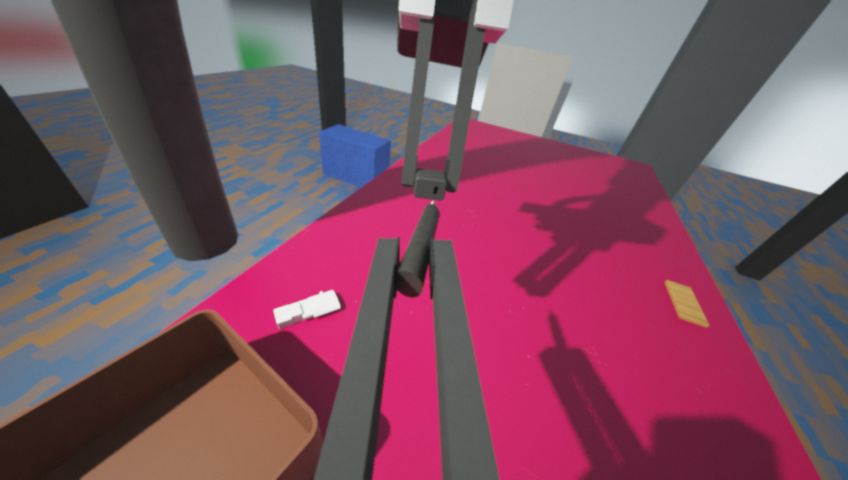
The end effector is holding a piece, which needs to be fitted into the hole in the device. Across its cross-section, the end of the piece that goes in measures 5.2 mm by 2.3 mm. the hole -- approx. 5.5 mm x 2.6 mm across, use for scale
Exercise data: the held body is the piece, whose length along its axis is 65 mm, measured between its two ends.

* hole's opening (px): (435, 190)
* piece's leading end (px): (434, 204)
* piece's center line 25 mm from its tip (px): (426, 227)
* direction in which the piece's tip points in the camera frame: [0.19, -0.52, 0.83]
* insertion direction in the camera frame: [0.01, -0.54, 0.84]
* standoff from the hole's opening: 19.7 mm
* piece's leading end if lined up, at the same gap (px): (437, 205)
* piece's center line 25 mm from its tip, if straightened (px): (437, 228)
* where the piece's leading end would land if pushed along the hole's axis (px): (433, 190)
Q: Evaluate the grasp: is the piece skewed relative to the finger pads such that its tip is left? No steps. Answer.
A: no
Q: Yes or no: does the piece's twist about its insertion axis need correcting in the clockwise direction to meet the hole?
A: Yes
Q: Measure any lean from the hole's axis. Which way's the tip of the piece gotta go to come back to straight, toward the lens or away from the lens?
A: Toward
